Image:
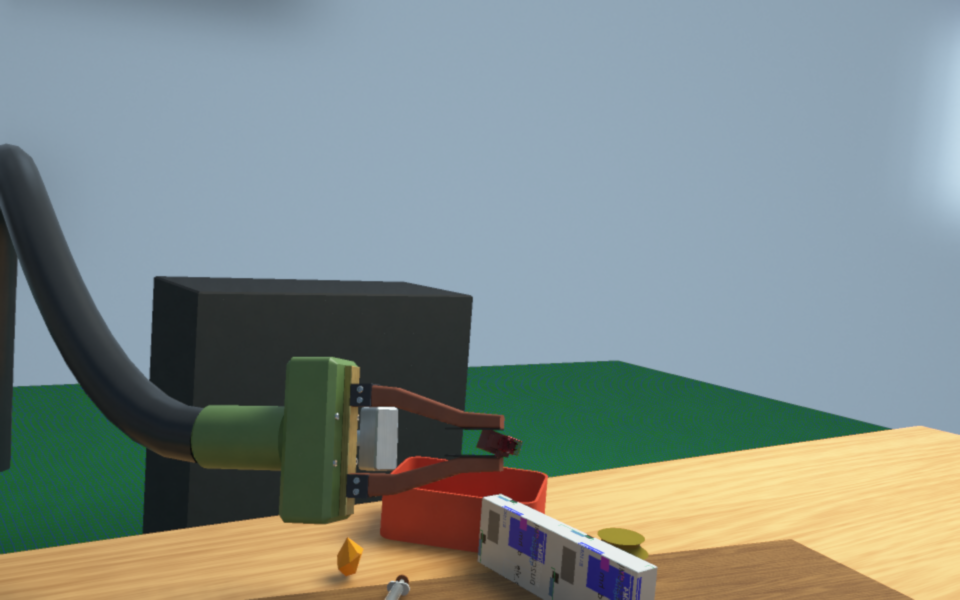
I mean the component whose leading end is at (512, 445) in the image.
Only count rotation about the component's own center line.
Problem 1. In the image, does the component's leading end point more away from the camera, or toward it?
toward
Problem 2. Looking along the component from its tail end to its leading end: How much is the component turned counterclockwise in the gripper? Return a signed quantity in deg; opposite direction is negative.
+19.3
